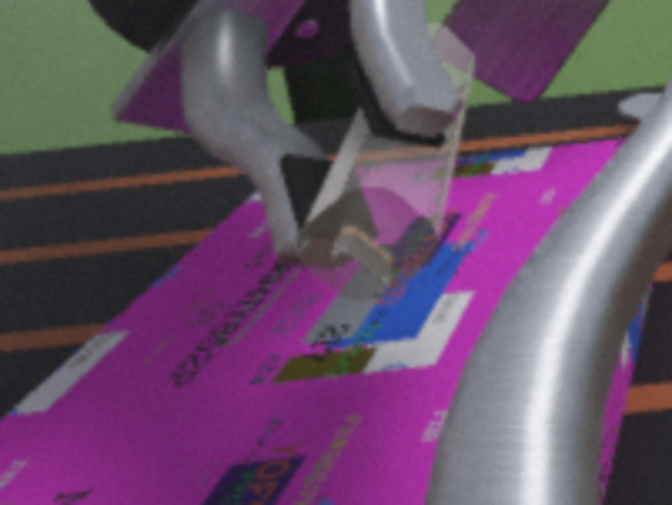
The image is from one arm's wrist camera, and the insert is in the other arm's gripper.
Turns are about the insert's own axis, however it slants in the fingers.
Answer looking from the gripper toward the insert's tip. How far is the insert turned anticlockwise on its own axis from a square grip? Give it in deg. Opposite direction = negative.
+16
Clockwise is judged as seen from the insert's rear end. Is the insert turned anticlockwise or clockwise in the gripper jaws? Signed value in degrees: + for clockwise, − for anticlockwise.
-16
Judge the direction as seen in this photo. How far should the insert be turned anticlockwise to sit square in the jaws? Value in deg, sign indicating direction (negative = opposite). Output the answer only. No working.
+16
